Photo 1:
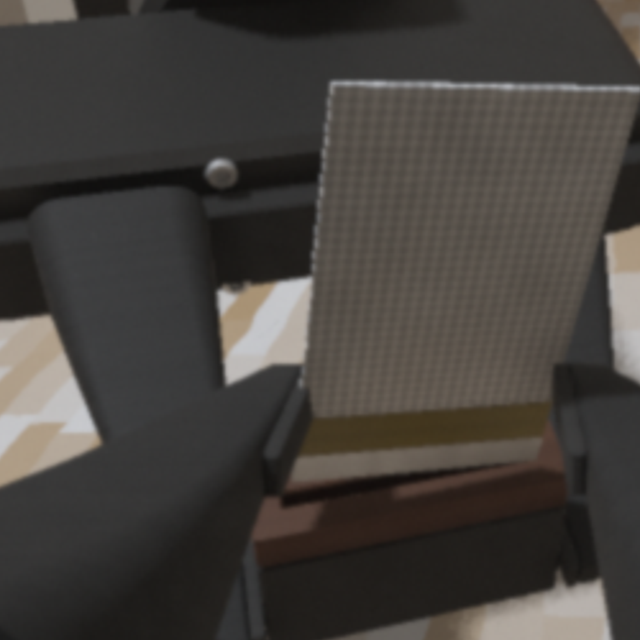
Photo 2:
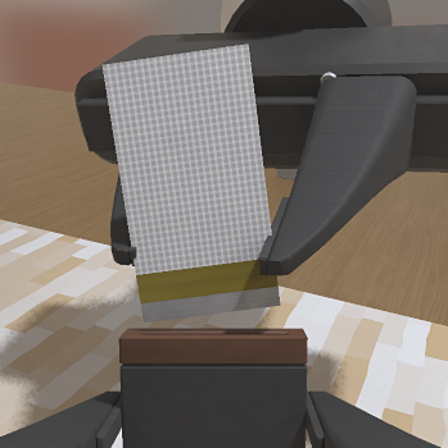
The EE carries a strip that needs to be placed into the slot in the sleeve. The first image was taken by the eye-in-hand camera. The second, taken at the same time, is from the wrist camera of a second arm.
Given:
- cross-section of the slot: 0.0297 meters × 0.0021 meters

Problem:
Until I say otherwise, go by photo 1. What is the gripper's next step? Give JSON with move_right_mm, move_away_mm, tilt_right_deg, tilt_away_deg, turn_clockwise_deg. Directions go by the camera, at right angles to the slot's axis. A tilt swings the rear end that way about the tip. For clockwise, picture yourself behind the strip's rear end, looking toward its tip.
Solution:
{"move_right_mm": -0.9, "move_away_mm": 1.8, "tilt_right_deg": -7, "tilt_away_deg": -1, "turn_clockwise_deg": -1}
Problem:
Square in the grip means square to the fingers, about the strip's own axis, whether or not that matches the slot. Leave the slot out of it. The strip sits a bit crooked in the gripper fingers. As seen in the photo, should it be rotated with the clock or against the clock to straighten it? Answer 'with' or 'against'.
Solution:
with
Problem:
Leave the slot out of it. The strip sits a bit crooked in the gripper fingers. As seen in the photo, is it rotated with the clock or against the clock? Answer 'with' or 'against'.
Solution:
against
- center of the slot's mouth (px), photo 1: (409, 475)
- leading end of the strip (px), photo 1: (417, 468)
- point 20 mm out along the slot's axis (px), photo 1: (408, 356)
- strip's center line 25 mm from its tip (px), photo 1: (449, 306)
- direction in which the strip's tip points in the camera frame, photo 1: [-0.18, 0.80, 0.57]
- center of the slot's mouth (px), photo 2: (214, 333)
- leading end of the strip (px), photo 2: (211, 313)
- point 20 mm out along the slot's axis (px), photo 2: (213, 234)
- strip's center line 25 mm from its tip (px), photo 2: (194, 191)
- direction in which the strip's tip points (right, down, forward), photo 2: [0.13, 0.98, 0.15]
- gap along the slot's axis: 3.7 mm
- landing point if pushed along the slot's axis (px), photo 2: (212, 331)
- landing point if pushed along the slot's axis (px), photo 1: (417, 488)
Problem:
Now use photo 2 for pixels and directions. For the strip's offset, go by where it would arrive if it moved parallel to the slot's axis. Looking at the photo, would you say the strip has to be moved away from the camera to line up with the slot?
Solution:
No
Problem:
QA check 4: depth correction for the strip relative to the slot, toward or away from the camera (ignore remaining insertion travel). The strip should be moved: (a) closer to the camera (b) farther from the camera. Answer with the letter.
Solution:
a
